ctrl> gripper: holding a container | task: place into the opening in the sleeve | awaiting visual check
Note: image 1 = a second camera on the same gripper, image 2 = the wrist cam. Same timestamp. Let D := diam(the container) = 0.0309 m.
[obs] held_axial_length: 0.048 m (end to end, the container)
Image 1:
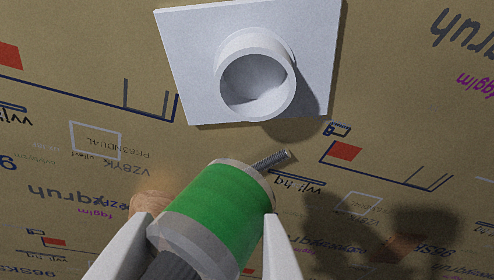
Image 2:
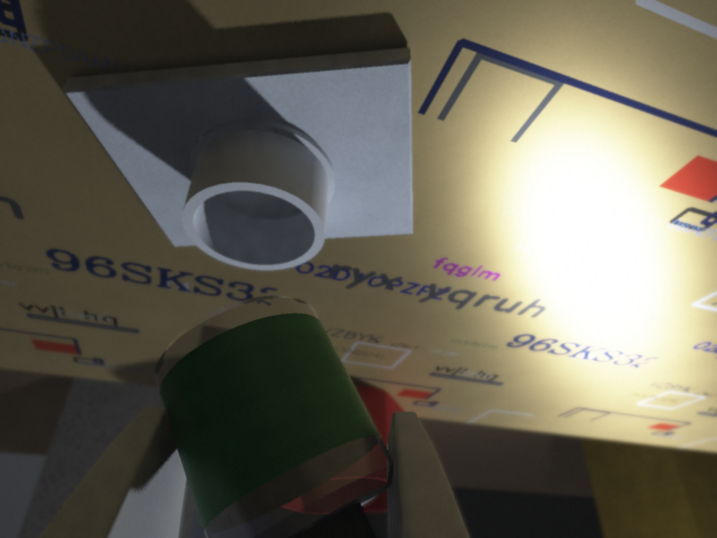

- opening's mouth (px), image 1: [254, 88]
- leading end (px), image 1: [241, 187]
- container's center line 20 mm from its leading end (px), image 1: [212, 227]
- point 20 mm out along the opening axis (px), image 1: [255, 112]
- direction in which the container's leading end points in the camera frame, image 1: [0.47, -0.52, 0.71]
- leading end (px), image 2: [237, 338]
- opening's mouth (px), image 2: [255, 231]
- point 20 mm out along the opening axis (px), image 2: [244, 295]
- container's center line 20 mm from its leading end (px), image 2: [278, 436]
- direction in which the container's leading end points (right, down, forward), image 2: [-0.46, -0.77, 0.44]
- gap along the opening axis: 41.5 mm
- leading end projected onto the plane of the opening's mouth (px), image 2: [263, 178]
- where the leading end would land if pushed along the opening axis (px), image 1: [243, 123]
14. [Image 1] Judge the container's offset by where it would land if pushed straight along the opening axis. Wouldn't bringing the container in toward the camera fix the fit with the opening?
Yes
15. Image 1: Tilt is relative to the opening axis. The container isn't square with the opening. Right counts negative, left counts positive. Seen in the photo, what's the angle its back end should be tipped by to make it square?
-28°
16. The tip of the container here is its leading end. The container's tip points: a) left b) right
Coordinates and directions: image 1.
b
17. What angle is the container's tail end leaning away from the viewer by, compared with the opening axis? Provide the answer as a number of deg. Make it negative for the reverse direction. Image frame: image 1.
-4
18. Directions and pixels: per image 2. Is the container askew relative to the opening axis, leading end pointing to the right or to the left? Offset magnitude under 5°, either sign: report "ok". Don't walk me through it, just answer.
left
